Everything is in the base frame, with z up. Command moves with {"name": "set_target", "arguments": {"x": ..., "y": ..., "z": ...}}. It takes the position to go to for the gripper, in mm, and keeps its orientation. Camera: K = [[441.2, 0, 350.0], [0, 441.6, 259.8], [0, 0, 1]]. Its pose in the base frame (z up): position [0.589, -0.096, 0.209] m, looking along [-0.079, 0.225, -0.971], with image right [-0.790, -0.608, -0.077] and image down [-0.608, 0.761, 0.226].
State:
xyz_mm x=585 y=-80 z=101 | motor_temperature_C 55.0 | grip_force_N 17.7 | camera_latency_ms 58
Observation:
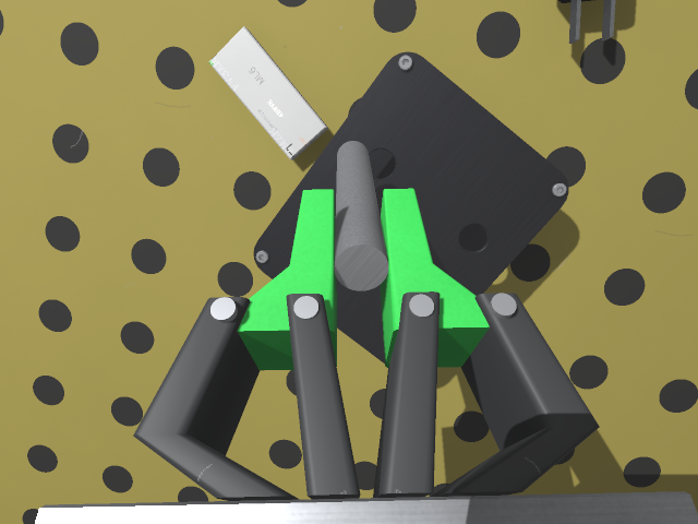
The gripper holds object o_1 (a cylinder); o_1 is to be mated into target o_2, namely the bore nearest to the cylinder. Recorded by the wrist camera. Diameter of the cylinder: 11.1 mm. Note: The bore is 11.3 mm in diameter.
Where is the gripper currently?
x=585 y=-80 z=101
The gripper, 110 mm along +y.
{"name": "set_target", "arguments": {"x": 585, "y": 30, "z": 101}}
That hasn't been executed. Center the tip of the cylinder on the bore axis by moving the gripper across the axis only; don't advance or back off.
{"name": "set_target", "arguments": {"x": 576, "y": -84, "z": 101}}
